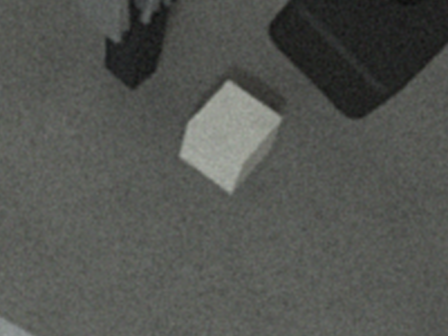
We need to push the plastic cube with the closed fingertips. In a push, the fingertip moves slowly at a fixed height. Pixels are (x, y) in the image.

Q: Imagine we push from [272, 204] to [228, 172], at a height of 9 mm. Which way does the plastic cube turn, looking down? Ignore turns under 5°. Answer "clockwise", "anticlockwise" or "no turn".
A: clockwise
